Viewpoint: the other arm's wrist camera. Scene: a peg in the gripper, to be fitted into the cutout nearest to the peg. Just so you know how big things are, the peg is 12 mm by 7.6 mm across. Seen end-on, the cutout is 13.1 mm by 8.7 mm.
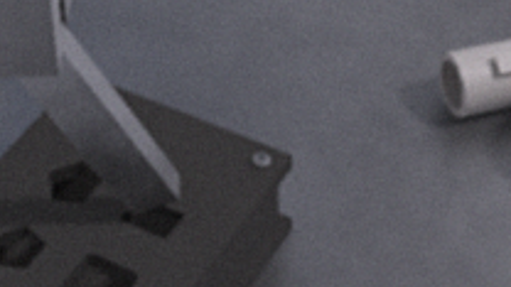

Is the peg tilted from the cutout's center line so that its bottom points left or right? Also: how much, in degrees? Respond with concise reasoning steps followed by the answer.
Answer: Bottom at (156, 195)
30 mm back along its center line: (90, 112)
If it were straight, that would be at (143, 103)
The difference has a component of 54.2 px left
At about 4.7 px/mm, that's 54.2 / 4.7 = 11.5 mm
Its upper end leans asin(11.5 / 30) = 23° that way, so its bottom points right
So: 23° right
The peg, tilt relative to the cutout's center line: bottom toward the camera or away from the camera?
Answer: Toward
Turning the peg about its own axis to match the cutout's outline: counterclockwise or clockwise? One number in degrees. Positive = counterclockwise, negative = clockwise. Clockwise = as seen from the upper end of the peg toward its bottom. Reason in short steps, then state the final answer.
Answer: Across its bottom, its midline runs from (133, 202) to (179, 187)
Matched to the cutout, that would run from (137, 191) to (175, 198)
So it's rolled about 31° counterclockwise
So: -31
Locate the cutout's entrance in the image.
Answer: (152, 217)
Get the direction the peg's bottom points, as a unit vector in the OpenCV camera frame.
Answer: [0.42, 0.48, 0.77]
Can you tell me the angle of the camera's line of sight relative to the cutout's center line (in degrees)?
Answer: 40
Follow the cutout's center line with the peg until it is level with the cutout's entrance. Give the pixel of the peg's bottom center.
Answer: (158, 209)
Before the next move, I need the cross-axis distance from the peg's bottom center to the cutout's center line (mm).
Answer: 2.7
